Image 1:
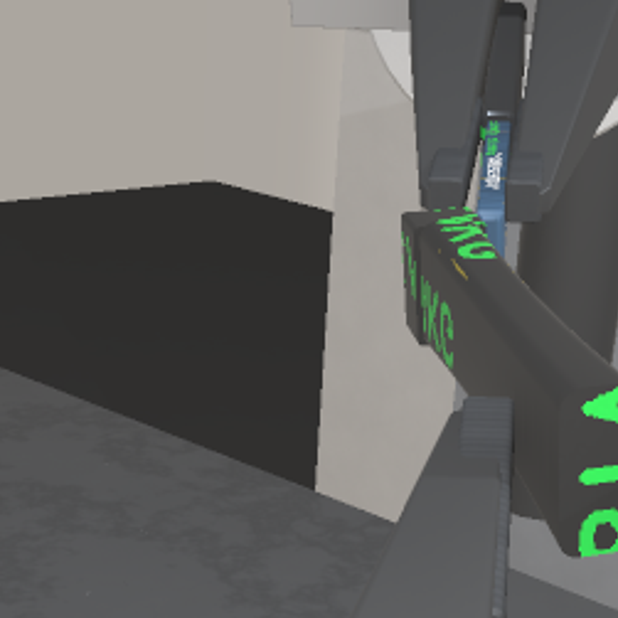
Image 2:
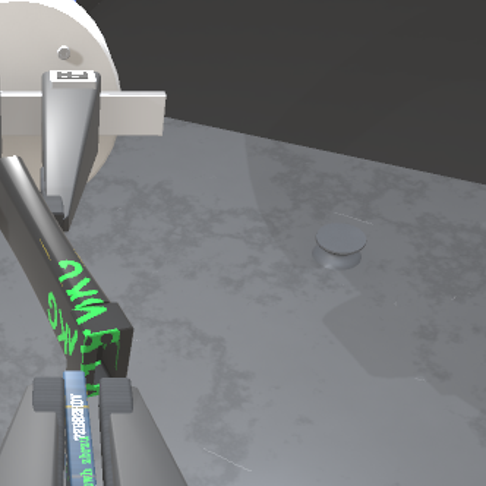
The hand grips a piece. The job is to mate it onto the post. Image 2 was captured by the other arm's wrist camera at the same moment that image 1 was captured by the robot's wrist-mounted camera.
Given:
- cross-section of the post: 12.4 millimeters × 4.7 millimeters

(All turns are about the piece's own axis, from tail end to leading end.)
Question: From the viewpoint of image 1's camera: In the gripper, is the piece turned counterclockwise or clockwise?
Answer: Counterclockwise
